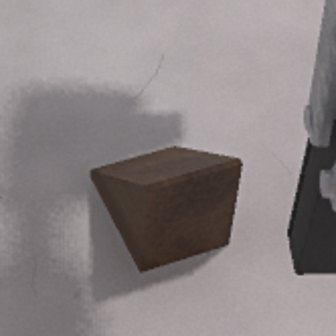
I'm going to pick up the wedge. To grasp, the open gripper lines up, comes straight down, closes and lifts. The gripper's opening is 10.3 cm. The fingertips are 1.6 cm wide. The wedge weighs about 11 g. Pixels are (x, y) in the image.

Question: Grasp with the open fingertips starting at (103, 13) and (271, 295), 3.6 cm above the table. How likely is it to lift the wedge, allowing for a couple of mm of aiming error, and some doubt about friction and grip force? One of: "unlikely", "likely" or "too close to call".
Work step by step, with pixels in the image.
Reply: Way in: clear.
Between the pads: nothing. They close 0.3 cm short of it.
Answer: unlikely
